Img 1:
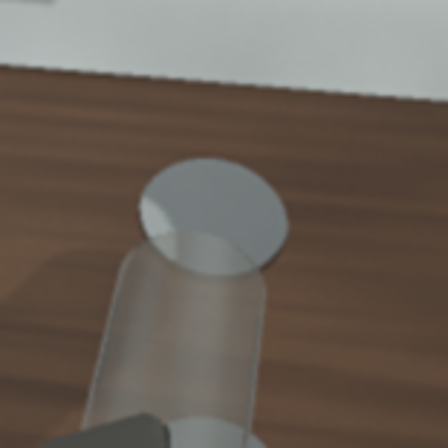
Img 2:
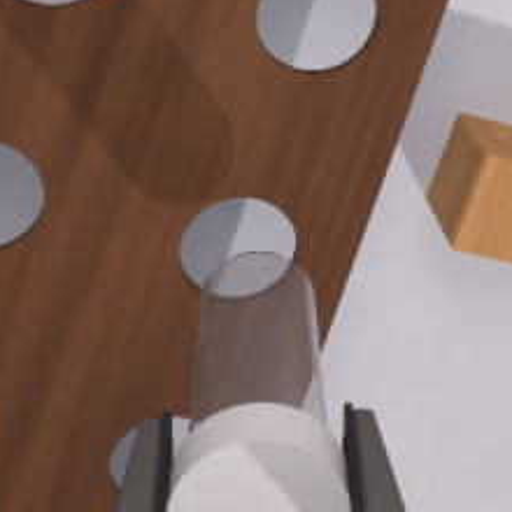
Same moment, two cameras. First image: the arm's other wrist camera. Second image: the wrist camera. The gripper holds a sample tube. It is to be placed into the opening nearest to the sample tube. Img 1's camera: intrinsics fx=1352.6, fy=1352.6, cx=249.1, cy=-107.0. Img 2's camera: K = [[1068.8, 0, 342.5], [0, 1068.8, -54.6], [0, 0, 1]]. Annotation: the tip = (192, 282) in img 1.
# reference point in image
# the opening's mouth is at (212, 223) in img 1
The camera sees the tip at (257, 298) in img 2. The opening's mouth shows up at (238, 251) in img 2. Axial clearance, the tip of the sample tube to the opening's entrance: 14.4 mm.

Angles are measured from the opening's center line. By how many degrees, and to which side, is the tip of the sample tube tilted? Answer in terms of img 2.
5° to the right
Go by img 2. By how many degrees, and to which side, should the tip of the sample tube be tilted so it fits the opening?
5° to the left
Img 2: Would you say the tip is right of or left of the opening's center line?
right
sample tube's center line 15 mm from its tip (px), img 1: (176, 377)
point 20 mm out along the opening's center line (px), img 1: (188, 324)
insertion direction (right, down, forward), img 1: [0.12, -0.38, 0.92]
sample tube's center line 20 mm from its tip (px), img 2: (257, 379)
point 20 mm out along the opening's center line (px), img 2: (249, 319)
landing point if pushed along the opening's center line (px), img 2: (248, 251)
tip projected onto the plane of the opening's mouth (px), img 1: (209, 212)
